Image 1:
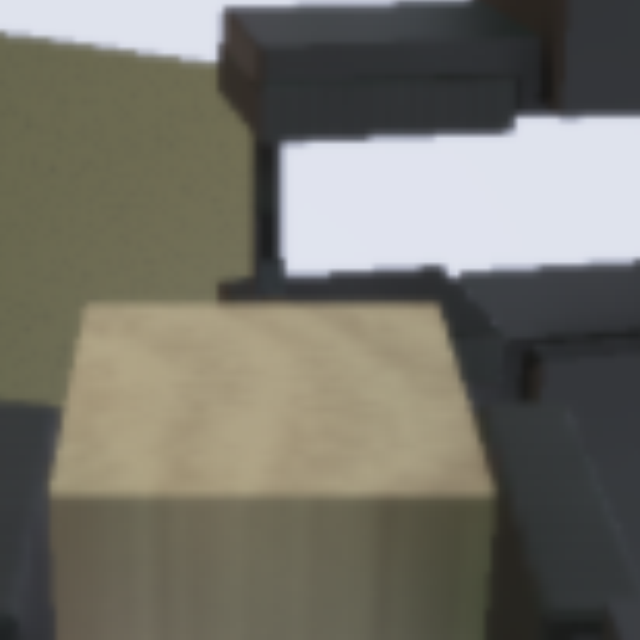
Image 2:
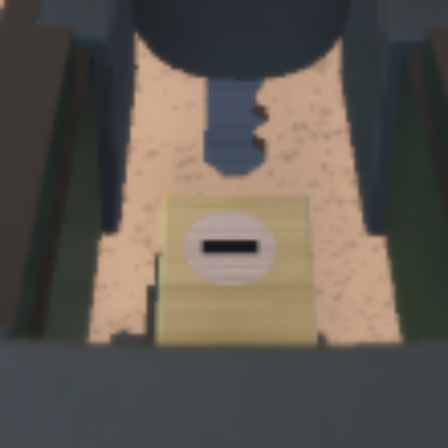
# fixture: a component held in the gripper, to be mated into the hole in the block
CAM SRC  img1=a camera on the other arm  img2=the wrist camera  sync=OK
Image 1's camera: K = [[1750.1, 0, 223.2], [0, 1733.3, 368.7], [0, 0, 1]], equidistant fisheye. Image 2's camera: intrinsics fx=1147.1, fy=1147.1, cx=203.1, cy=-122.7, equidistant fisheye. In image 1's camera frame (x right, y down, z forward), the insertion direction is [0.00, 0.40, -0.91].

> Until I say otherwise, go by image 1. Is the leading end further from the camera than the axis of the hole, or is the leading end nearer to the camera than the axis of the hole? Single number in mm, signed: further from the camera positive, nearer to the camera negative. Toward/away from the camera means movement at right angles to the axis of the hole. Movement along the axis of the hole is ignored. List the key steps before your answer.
Image 1: leading end at [273, 306], hole at [214, 408]
Image 2: leading end at [235, 170], hole at [229, 247]
Let g be the gap along the axis, d the offset away from image 1's camera, and s the offset to the right in image 1
s ≈ 6.0 mm
In image 1 it looks 10.8 mm out along the axis: 0.42 g - 0.9 d + 0.04 s = 10.8
In image 2 it looks 10.3 mm out along the axis: 0.59 g - 0.81 s = 10.3
Solving: g = 25.7 mm, d = 0.3 mm
Answer: 0.3
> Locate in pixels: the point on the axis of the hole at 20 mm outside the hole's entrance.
[215, 325]
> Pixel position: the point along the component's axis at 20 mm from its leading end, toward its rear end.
[268, 242]
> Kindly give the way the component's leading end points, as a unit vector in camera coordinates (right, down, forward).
[0.00, 0.40, -0.91]
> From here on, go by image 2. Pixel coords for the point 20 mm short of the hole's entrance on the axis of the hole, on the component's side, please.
[232, 163]
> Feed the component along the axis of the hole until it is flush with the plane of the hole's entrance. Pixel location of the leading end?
[231, 279]
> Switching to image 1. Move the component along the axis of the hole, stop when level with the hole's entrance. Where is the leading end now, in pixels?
[280, 410]
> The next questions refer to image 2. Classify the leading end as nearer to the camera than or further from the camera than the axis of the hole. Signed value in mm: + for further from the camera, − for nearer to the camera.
-6.0
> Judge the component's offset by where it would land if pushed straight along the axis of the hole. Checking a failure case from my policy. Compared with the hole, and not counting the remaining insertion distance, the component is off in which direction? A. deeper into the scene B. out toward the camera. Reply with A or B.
B
